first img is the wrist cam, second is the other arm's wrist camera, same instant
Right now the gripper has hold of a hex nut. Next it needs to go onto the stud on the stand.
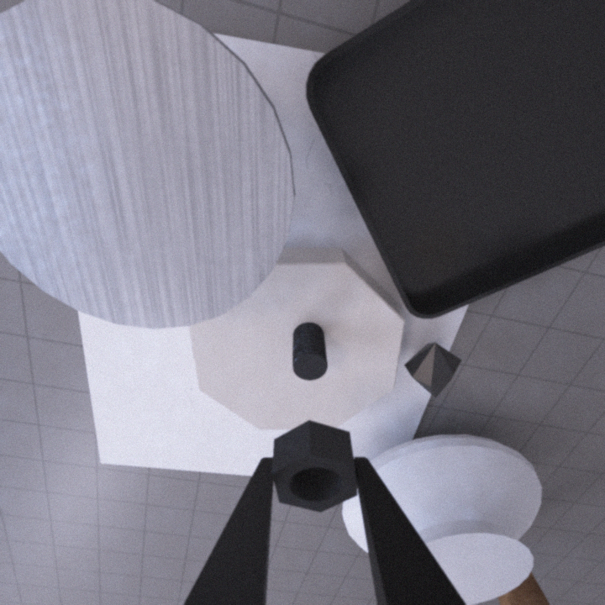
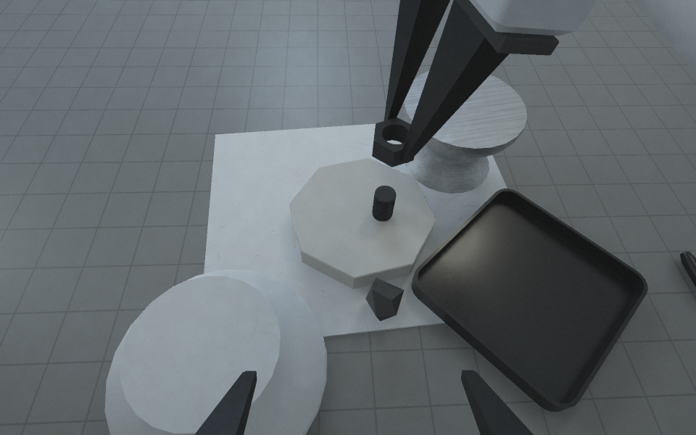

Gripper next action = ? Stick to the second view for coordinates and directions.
It's lined up and straight, so slide it straight on.
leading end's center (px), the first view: [314, 449]
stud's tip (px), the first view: [310, 367]
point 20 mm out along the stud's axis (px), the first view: [311, 400]
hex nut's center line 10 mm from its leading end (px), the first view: [315, 474]
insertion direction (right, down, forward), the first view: [-0.01, -0.51, 0.86]
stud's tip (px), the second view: [385, 193]
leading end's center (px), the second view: [393, 150]
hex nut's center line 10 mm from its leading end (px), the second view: [395, 138]
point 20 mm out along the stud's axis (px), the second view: [388, 175]
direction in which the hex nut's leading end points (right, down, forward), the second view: [-0.02, 0.57, 0.82]
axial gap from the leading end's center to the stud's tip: 44 mm
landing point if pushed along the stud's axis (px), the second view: [385, 193]
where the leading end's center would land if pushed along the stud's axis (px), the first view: [310, 367]
